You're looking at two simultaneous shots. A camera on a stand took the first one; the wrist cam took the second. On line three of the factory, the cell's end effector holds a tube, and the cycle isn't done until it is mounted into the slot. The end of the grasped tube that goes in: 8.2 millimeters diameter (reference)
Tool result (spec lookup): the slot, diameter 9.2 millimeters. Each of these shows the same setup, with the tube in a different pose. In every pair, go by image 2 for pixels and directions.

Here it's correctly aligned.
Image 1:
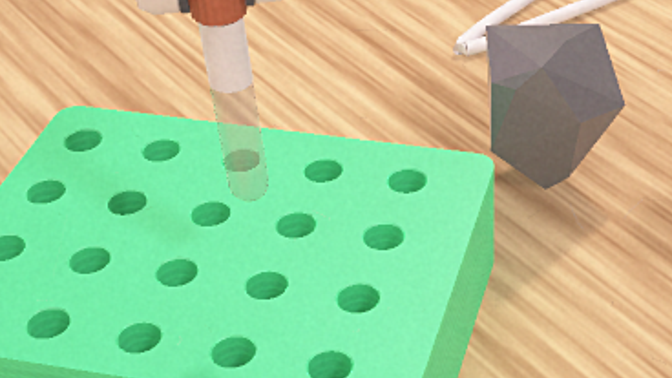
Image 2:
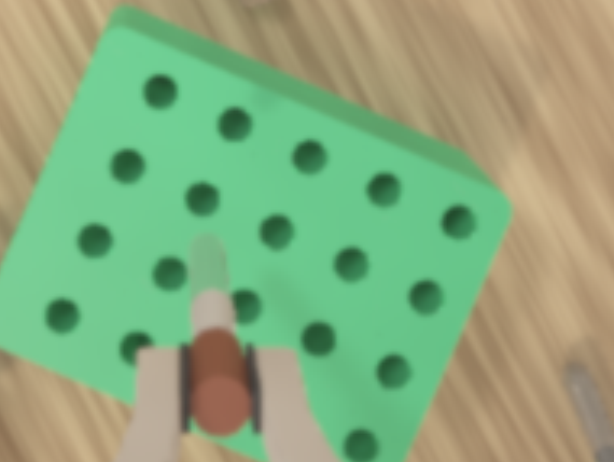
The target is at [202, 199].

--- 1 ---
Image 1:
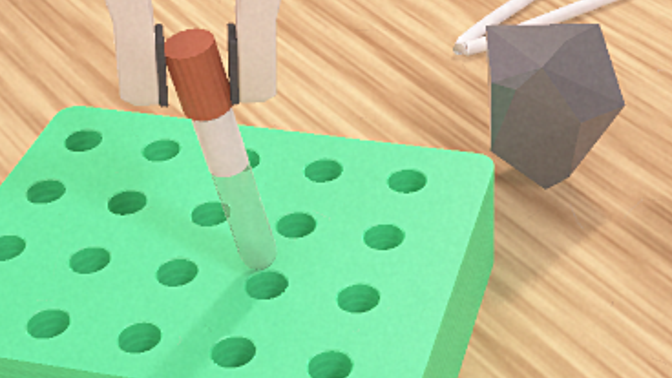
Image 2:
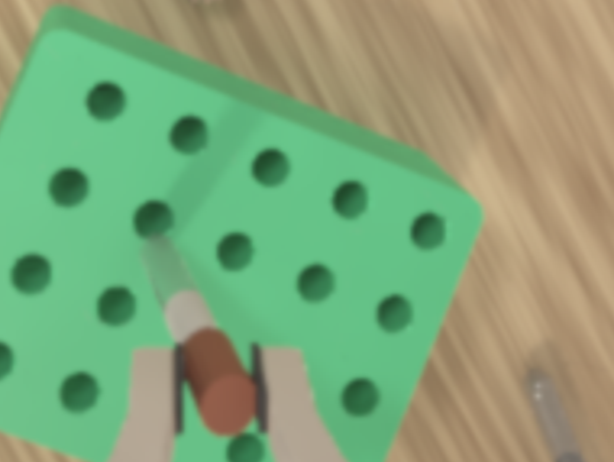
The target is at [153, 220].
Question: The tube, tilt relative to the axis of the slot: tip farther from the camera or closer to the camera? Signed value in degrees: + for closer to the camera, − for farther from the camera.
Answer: 2
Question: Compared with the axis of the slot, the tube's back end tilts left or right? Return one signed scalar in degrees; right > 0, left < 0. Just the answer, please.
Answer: 7
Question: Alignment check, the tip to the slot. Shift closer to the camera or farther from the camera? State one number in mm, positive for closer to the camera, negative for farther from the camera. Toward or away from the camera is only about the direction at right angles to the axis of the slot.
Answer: 5.0
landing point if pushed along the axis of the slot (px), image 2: [154, 242]
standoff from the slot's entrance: 1.4 mm

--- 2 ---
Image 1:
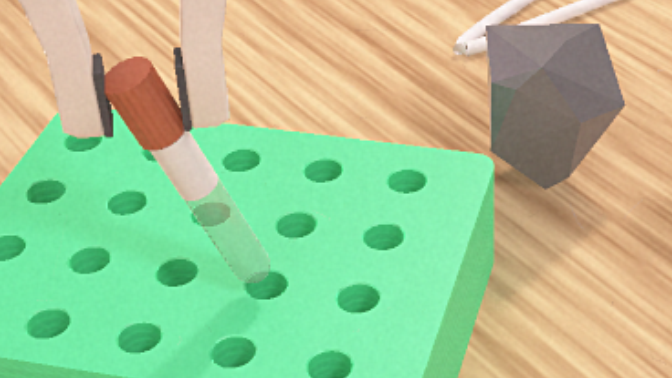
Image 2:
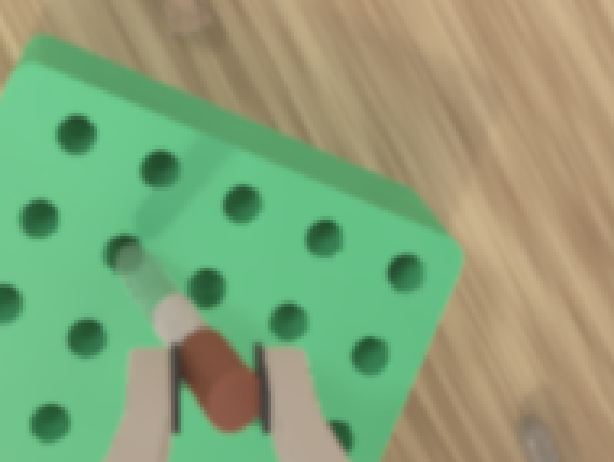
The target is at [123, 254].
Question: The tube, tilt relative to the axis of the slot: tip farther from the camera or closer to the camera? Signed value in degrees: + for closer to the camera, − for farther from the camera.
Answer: -2
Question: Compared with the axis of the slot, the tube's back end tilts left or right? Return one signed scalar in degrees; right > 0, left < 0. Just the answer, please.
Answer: 18
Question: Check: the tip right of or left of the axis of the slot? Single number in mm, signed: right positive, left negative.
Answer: 1.2
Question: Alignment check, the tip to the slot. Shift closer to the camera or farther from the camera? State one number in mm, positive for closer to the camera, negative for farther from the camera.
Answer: -1.3
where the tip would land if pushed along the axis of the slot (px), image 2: [128, 248]
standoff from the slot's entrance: 3.6 mm

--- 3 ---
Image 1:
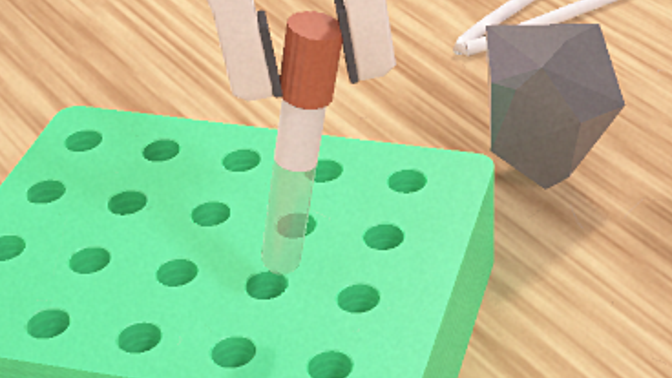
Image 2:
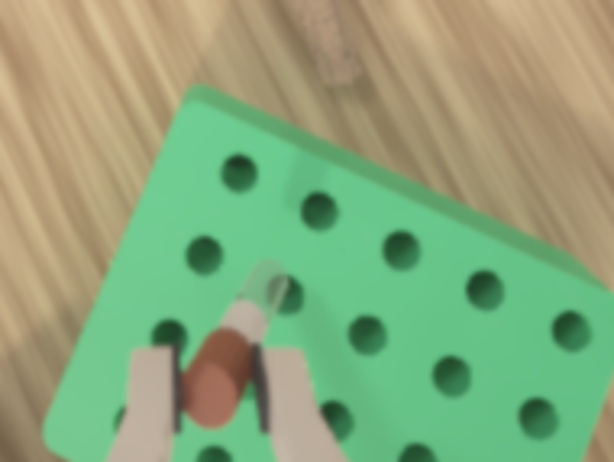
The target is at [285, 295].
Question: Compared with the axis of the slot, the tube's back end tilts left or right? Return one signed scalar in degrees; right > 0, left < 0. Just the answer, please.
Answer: -13
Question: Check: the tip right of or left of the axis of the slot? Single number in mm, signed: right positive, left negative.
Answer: -2.1
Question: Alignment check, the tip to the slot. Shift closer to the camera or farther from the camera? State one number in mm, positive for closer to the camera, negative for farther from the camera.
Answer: -9.4
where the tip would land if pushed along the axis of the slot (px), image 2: [270, 254]
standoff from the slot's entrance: 11.4 mm
